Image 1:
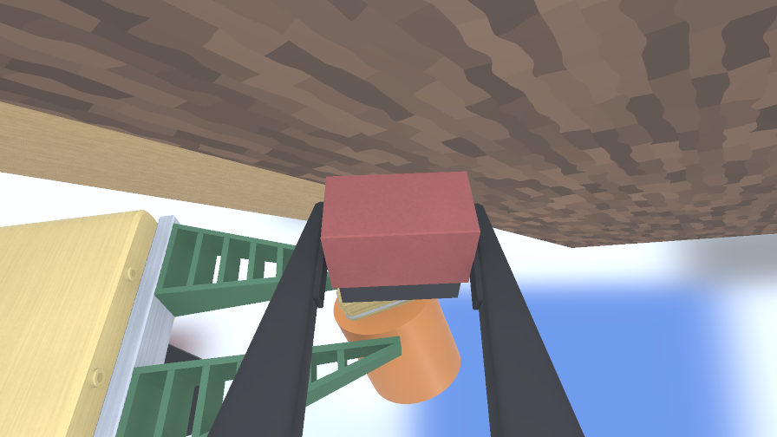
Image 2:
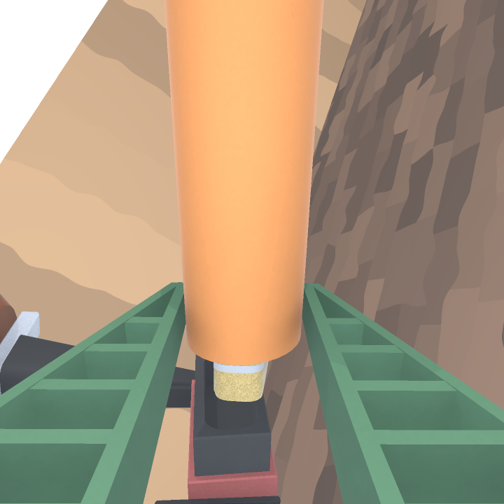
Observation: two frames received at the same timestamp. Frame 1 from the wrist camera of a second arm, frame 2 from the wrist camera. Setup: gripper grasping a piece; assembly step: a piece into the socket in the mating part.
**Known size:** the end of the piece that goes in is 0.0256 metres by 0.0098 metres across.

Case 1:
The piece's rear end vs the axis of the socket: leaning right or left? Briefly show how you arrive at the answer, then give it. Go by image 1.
Tip at (375, 283)
50 mm back along its center line: (405, 345)
If it were straight, that would be at (380, 348)
The difference has a component of 24.8 px right
At about 2.49 px/mm, that's 24.8 / 2.49 = 10.0 mm
Its rear end leans asin(10.0 / 50) = 12° that way, so its tip points left
Final answer: Right

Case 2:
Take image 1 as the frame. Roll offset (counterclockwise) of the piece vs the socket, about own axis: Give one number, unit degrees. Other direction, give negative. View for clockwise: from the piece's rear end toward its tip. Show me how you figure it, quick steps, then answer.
Across its tip, its midline runs from (338, 296) to (411, 270)
Matched to the socket, that would run from (337, 289) to (413, 277)
So it's rolled about 12° clockwise
Final answer: -12

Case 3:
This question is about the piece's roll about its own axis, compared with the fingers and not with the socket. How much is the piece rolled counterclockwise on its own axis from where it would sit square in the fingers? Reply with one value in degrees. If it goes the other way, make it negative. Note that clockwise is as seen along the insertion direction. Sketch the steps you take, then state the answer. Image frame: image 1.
Across its tip, its midline runs from (338, 296) to (411, 270)
Square in the fingers, that would run from (337, 292) to (412, 274)
So it's rolled about 7° clockwise
Final answer: -7

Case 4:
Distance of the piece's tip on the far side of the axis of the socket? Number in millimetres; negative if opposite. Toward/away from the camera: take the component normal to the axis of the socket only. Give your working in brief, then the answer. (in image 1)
Image 1: tip at (375, 283), socket at (398, 275)
Image 2: tip at (244, 373), socket at (228, 386)
Let g be the gap along the axis, d the offset away from image 1's camera, and s the offset to the right in image 1
s ≈ -7.2 mm
In image 1 it looks 2.3 mm out along the axis: 0.53 g - 0.85 d - 0.05 s = 2.3
In image 2 it looks 2.7 mm out along the axis: 0.78 g + 0.03 d + 0.62 s = 2.7
Solving: g = 9.1 mm, d = 3.4 mm
Final answer: 3.4

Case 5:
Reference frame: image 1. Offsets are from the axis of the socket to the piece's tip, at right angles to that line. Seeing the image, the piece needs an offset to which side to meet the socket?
The right

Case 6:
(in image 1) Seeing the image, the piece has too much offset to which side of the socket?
The left

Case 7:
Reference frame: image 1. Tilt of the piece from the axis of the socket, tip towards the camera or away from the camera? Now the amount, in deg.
1° towards
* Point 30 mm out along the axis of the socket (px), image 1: (398, 322)
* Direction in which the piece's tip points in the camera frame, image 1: [-0.21, -0.63, -0.75]
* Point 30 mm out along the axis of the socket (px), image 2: (227, 273)
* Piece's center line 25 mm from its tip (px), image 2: (245, 262)
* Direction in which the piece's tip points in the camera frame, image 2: [0.00, 0.98, 0.18]
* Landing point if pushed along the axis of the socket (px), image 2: (244, 406)
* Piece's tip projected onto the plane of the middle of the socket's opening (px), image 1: (373, 267)

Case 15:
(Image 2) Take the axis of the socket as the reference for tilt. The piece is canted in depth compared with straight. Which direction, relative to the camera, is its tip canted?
Toward the camera
